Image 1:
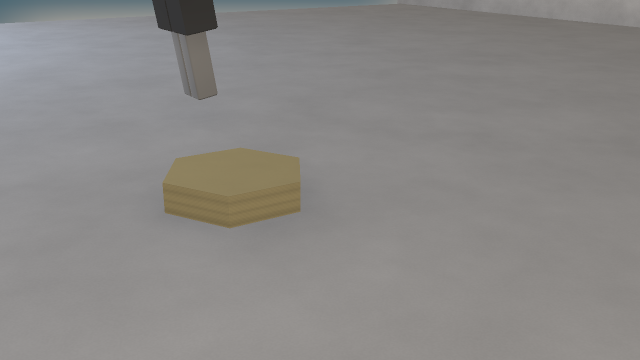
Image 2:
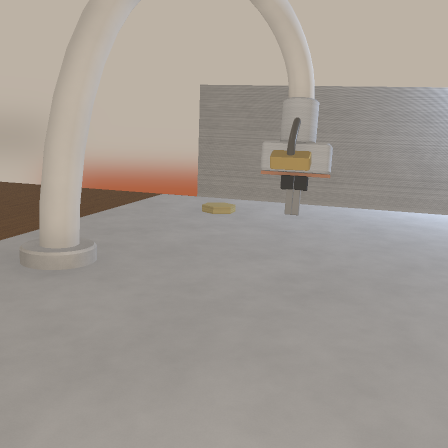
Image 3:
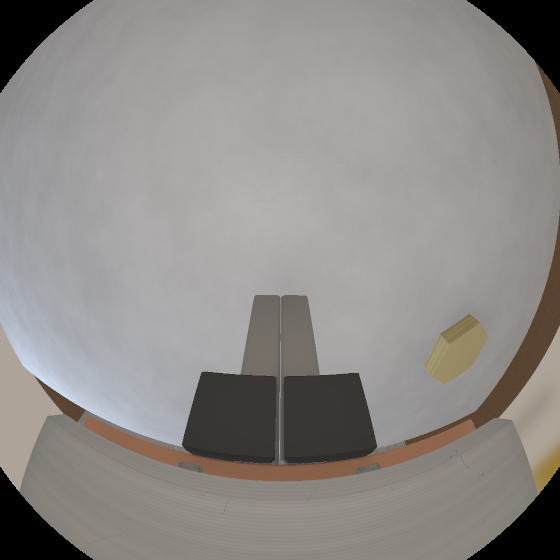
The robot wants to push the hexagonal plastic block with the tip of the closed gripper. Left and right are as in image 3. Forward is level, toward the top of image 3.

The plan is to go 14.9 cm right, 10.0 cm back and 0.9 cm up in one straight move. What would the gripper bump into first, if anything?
Nothing
